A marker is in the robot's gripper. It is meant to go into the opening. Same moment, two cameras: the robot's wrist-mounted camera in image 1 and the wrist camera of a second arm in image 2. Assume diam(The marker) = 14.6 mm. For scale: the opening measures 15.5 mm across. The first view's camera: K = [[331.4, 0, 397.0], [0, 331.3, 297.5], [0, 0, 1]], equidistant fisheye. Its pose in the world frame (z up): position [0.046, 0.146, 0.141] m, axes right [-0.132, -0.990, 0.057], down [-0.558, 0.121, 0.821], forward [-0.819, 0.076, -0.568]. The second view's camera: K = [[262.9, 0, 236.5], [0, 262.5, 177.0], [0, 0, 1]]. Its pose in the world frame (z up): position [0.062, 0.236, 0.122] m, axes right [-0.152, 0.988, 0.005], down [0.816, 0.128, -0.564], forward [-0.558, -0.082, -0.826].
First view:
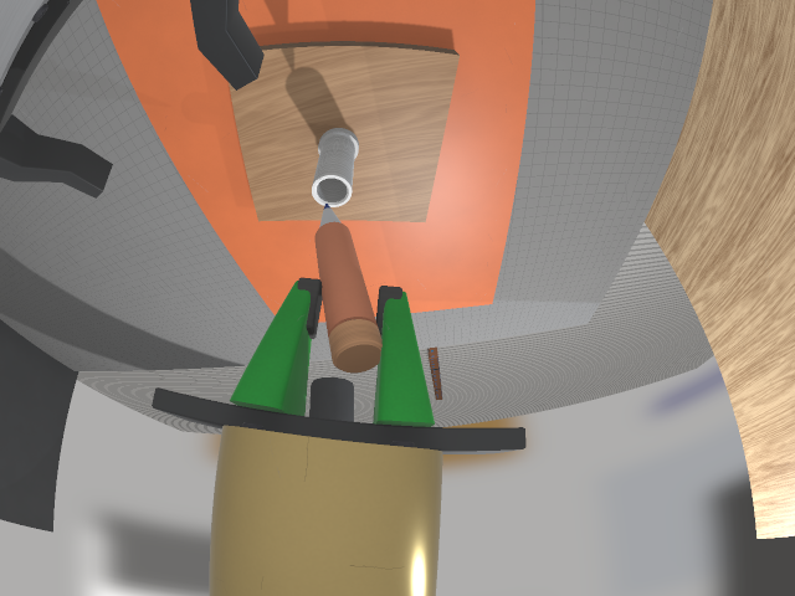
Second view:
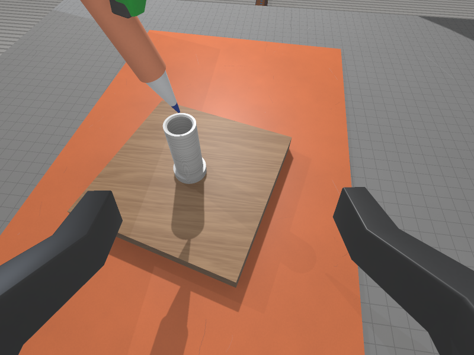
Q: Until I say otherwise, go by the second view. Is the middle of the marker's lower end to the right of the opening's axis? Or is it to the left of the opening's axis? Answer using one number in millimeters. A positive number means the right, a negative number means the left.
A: 1.4
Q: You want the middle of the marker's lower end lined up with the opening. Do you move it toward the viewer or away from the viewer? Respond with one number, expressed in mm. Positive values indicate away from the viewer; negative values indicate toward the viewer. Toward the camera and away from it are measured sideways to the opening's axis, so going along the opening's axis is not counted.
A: 0.8
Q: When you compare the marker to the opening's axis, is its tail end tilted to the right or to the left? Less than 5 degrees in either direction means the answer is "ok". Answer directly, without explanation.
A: left
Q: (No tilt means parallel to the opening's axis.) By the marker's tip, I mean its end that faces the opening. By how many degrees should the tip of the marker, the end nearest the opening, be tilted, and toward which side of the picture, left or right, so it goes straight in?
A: 16° to the left
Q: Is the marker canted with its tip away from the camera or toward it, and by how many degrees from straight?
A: Tip away from the camera, 3°
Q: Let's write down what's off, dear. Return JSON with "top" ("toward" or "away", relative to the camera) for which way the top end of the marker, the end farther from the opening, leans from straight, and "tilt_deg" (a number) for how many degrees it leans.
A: {"top": "toward", "tilt_deg": 3}
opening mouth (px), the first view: (331, 191)
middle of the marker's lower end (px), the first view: (326, 204)
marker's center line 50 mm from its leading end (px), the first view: (339, 268)
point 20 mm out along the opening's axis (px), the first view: (327, 218)
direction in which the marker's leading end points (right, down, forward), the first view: [-0.26, -0.67, 0.69]
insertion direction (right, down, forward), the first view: [-0.06, -0.82, 0.57]
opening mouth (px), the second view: (179, 124)
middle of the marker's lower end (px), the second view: (179, 111)
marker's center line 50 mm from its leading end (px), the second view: (126, 32)
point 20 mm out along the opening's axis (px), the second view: (173, 97)
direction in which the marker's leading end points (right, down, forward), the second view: [0.24, 0.44, 0.86]
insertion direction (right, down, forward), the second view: [0.00, 0.56, 0.83]
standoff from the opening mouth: 10.1 mm
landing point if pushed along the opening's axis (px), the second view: (181, 124)
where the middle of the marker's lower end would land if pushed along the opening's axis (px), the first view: (328, 192)
